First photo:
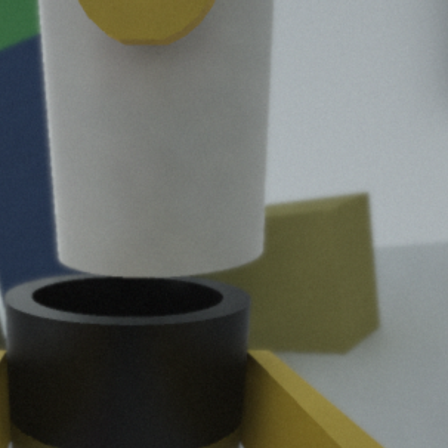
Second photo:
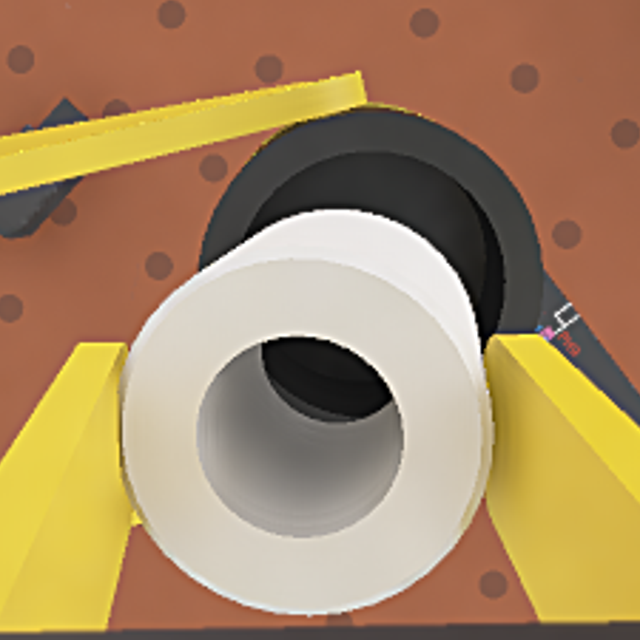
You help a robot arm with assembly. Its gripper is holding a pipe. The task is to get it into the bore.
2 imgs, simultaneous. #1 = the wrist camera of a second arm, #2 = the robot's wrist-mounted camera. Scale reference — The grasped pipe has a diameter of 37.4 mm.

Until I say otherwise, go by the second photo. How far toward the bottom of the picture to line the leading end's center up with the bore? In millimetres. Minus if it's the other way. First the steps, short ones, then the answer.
Leading end at (336, 349), bore at (369, 287)
Gap along the axis ≈ 9.5 mm
Pushed straight in, it lands at (335, 336)
Its miss has a component of 48.6 px toward the bottom of the picture
Scale that way ≈ 7.03 px/mm
Offset = 48.6 / 7.03 = 6.9 mm
Answer: -6.9
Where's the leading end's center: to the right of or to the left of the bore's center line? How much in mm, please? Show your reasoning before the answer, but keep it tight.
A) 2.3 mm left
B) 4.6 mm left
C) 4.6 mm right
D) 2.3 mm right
Leading end at (336, 349), bore at (369, 287)
Gap along the axis ≈ 9.5 mm
Pushed straight in, it lands at (335, 336)
Its miss has a component of 32.8 px to the left
Scale that way ≈ 7.17 px/mm
Offset = 32.8 / 7.17 = 4.6 mm
Answer: B
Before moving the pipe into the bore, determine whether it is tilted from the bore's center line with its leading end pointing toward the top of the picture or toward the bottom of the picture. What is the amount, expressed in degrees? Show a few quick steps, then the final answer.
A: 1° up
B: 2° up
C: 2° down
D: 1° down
Leading end at (336, 349)
50 mm back along its center line: (299, 436)
If it were straight, that would be at (342, 453)
The difference has a component of 16.6 px toward the top of the picture
At about 9.79 px/mm, that's 16.6 / 9.79 = 1.7 mm
Its rear end leans asin(1.7 / 50) = 2° that way, so its leading end points toward the bottom of the picture
Answer: C
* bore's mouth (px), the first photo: (126, 294)
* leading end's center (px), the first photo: (159, 250)
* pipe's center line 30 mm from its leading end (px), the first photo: (156, 71)
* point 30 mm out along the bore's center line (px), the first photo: (129, 131)
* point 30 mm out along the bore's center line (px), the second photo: (378, 328)
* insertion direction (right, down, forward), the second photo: [0.05, -0.25, 0.97]
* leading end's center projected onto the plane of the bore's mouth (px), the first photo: (157, 301)
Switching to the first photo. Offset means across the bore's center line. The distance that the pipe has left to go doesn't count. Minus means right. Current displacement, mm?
-6.0 mm
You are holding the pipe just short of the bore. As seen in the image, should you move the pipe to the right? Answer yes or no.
No
